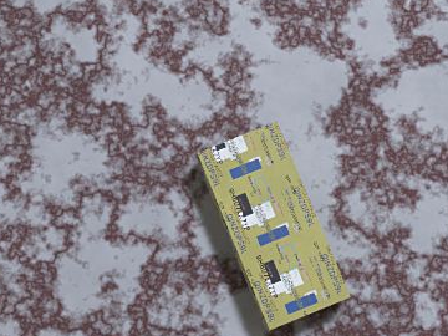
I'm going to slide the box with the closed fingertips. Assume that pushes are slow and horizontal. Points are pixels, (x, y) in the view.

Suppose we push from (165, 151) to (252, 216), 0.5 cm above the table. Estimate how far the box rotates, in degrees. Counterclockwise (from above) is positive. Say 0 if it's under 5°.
-8
